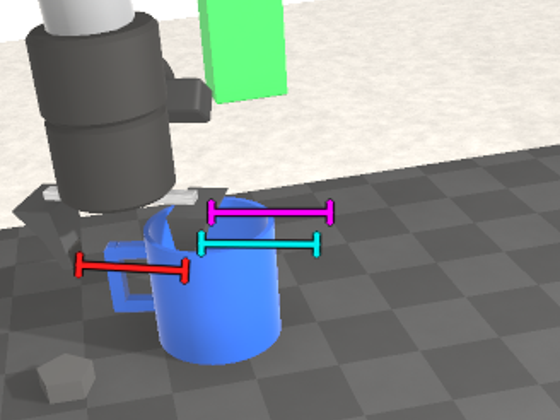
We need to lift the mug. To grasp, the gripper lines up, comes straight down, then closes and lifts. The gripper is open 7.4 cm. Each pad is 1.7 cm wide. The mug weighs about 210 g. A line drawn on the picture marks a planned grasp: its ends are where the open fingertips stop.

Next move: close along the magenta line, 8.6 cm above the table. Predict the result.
The fingers miss it, and close on air.
